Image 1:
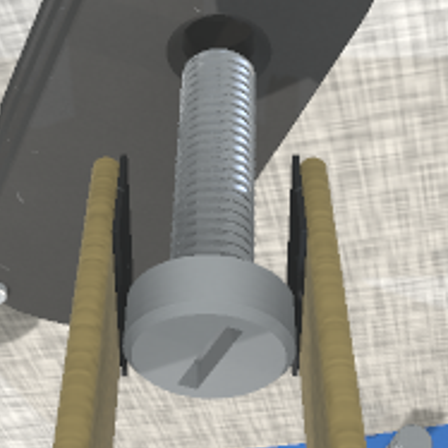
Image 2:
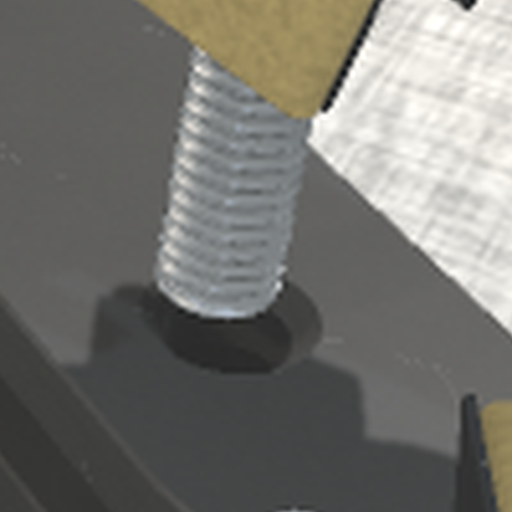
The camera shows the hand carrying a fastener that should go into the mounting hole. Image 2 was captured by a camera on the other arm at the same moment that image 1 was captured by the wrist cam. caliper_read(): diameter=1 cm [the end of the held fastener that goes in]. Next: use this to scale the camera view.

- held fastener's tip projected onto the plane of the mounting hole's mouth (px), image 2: (212, 306)
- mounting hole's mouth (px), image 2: (231, 316)
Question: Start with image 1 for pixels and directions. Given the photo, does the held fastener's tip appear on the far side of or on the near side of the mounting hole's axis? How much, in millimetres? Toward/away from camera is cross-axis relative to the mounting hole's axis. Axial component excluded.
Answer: 2 mm to the far side
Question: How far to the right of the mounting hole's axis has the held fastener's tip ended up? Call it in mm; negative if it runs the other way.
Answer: 0
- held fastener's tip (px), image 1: (218, 74)
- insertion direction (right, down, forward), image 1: [0.00, -0.71, 0.71]
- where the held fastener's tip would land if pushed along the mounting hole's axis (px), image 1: (218, 62)
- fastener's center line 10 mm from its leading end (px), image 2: (236, 176)
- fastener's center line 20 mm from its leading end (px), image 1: (215, 184)
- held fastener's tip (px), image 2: (215, 283)
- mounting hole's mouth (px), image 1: (218, 52)
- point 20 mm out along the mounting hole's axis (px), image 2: (267, 99)
